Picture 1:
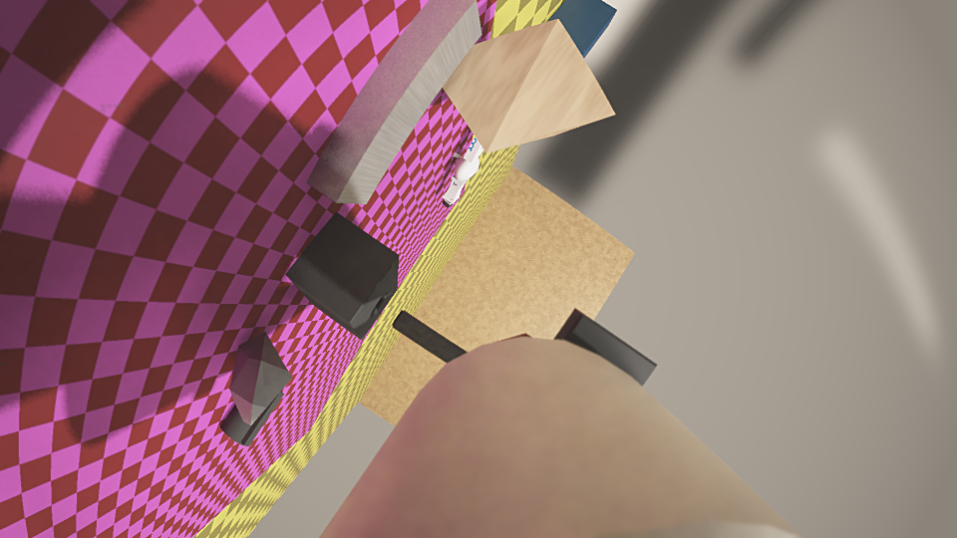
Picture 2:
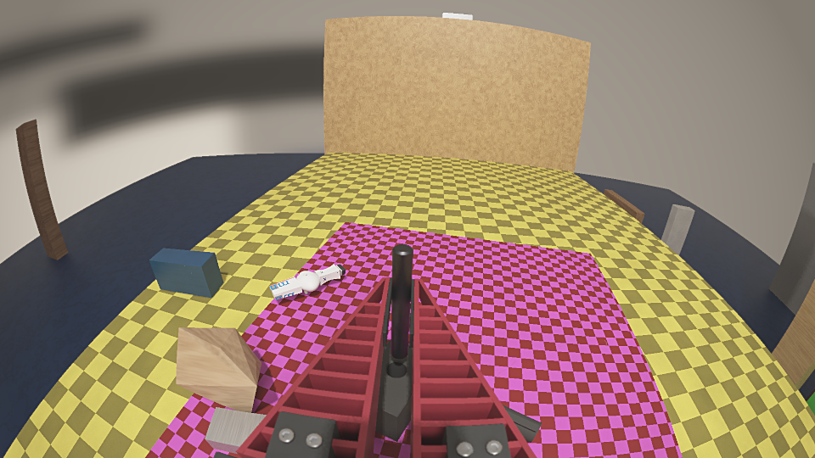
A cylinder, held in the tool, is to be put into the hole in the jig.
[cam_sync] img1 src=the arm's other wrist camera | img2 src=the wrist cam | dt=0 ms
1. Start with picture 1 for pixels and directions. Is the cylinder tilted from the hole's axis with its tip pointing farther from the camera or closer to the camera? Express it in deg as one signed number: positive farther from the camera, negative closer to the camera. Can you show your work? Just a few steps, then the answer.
If it were straight, the cylinder would be seen about 84° from end-on
It's seen about 85° from end-on
Its tail end leans 85 - 84 = 1° farther from the camera, so its tip points closer to the camera
Final answer: -1

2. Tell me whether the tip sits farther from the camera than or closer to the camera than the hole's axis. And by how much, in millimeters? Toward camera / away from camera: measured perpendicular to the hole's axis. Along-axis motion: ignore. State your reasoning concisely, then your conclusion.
Picture 1: tip at (396, 317), hole at (378, 305)
Picture 2: tip at (399, 354), hole at (396, 369)
Let g be the gap along the axis, d the offset away from picture 1's camera, and s the offset downward in picture 1
s ≈ 0.1 mm
In picture 1 it looks 10.3 mm out along the axis: 0.99 g + 0.16 d = 10.3
In picture 2 it looks 9.2 mm out along the axis: 0.63 g + 0.74 d - 0.26 s = 9.2
Solving: g = 9.7 mm, d = 4.2 mm
Final answer: 4.2 mm farther
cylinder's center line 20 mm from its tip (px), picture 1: (431, 341)
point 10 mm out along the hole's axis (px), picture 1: (396, 317)
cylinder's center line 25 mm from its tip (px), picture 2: (400, 323)
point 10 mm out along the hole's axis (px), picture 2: (396, 358)
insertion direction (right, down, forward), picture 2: [-0.05, 0.90, 0.44]
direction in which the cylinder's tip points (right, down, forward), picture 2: [-0.05, 0.90, 0.43]
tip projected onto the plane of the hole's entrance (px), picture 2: (399, 364)
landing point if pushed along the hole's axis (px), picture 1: (379, 306)
